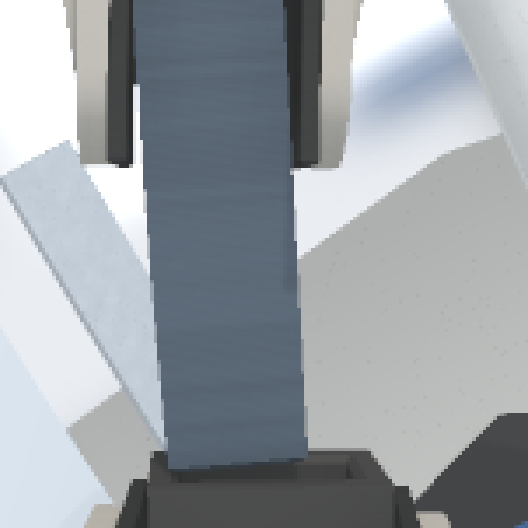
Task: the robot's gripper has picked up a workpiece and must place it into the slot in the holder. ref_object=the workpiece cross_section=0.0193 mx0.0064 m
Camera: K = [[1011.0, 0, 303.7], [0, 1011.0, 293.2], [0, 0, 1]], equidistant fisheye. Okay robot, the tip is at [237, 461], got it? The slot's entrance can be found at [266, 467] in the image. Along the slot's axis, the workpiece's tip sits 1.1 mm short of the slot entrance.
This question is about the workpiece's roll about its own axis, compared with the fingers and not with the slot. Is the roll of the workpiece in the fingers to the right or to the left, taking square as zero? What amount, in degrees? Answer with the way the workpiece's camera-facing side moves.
0 degrees

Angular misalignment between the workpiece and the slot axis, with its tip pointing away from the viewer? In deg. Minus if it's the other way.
6

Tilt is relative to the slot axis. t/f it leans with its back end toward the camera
true

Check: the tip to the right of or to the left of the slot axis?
Left

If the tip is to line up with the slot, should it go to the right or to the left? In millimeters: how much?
4.1 mm right

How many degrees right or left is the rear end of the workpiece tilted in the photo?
4° left.

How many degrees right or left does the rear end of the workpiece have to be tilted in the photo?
4° right.

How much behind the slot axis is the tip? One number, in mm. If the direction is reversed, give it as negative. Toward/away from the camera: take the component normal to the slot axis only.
-1.0

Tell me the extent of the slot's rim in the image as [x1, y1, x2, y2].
[178, 455, 359, 479]

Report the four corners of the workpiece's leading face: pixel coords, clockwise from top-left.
[175, 461], [296, 450], [300, 461], [175, 472]

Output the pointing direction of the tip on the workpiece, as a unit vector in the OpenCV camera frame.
[0.05, 0.98, 0.21]

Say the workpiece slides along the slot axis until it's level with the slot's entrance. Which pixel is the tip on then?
[237, 469]
